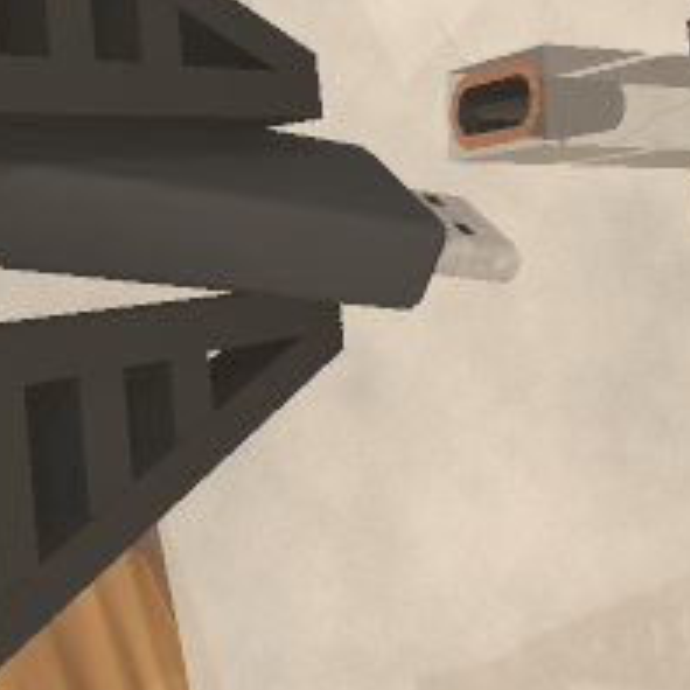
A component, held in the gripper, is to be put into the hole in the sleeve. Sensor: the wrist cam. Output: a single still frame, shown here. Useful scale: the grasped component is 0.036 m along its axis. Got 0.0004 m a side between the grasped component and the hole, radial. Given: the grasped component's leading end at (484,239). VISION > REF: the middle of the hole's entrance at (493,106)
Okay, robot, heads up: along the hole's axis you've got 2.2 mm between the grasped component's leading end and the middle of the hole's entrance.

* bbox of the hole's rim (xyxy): [458, 74, 531, 136]
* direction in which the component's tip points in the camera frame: [0.82, 0.14, 0.56]
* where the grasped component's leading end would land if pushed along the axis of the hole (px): (514,239)
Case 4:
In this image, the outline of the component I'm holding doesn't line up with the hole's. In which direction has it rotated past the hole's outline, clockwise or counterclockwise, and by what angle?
Clockwise, 30.3°.
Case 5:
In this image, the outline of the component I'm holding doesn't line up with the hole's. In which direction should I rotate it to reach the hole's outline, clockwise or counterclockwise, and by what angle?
Counterclockwise, 30.3°.
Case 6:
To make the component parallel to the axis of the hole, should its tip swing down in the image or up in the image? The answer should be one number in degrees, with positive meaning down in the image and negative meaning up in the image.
-6.8
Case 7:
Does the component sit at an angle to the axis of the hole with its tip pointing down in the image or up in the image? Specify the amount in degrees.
down, 6.8°
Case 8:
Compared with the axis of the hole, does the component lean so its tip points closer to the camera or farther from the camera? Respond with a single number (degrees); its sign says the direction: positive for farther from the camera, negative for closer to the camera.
6.6
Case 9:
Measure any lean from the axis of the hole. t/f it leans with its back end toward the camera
true
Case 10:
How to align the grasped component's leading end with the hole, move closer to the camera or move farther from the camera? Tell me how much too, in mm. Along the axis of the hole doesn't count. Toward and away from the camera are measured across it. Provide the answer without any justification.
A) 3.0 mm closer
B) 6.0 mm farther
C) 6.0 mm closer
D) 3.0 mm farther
D
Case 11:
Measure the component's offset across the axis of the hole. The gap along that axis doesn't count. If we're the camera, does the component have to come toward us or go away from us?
away from us
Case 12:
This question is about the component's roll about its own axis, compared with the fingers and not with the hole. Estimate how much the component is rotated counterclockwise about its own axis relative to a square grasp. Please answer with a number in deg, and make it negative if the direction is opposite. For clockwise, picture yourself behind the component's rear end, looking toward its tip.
-31.5
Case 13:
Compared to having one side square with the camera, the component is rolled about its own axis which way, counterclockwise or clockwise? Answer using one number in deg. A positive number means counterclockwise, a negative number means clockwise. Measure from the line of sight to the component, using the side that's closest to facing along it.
-23.4
